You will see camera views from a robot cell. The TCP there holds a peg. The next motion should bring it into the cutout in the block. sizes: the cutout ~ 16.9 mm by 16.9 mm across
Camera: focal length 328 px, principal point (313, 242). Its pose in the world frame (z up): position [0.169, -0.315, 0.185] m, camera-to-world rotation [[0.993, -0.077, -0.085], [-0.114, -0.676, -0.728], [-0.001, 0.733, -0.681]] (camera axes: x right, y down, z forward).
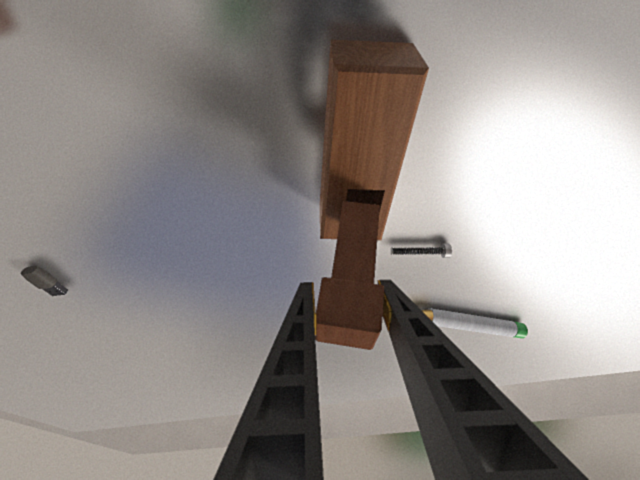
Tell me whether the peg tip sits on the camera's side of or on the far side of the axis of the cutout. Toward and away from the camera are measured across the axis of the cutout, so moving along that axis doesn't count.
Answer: far side
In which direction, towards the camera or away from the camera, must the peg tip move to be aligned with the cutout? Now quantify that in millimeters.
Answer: 3.3 mm towards
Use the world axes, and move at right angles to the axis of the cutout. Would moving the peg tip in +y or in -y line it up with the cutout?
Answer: +y
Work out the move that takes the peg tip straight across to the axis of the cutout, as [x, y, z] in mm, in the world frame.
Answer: [2.2, 3.5, 0.0]
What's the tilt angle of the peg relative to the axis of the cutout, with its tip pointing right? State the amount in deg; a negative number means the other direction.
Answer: 11.3
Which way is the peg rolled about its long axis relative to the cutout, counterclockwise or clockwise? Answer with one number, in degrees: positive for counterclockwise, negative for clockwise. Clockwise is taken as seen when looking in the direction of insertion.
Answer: 2.4
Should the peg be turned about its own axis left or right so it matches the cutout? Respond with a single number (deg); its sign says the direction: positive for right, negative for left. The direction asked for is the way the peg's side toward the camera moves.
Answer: 2.4
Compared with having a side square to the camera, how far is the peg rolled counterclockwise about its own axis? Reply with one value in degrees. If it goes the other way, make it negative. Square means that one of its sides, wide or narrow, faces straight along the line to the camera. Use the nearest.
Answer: -1.6
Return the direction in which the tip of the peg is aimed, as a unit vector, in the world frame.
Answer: [0.18, 0.15, -0.97]
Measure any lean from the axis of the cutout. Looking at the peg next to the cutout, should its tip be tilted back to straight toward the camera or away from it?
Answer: Its tip should be tilted back away from the camera.
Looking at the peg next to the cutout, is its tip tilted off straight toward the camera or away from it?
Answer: Its tip is tilted off toward the camera.
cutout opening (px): (363, 203)
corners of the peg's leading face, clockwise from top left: (343, 201), (378, 205), (373, 225), (342, 221)
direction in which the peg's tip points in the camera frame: [0.16, -0.83, 0.54]
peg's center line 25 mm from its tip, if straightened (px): (365, 254)
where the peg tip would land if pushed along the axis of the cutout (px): (358, 210)
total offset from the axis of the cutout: 4.2 mm
